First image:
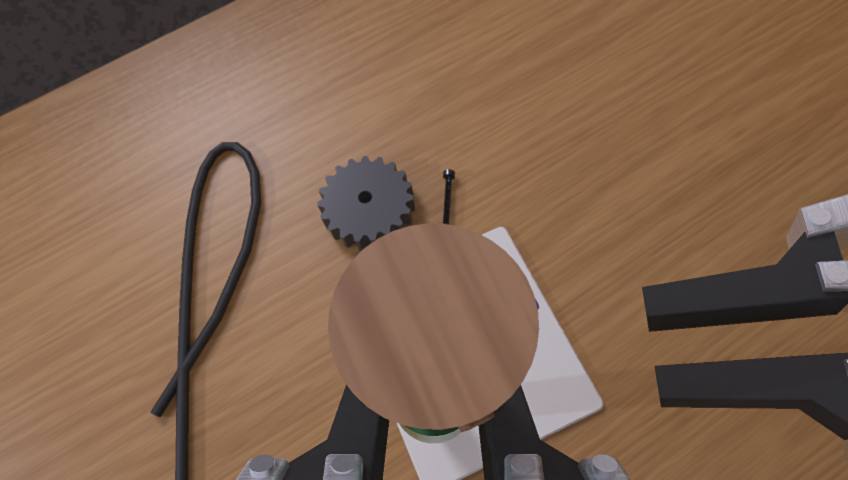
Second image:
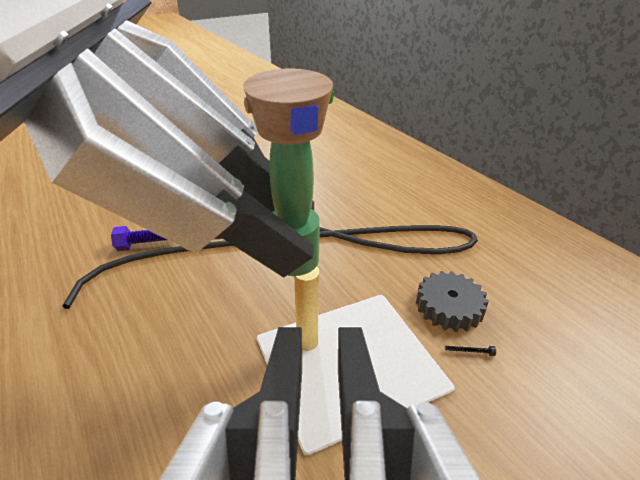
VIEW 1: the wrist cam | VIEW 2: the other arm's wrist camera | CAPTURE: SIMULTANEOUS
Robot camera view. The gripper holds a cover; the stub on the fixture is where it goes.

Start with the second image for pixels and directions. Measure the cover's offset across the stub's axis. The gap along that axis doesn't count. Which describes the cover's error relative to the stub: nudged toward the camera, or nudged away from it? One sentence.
It's nudged toward the camera.
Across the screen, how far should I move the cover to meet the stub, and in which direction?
5.4 mm to the right
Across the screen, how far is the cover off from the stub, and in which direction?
5.4 mm to the left
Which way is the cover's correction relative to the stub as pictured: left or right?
Right
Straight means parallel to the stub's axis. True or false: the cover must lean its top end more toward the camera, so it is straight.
False
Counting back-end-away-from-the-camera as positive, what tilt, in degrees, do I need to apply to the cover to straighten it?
3 degrees
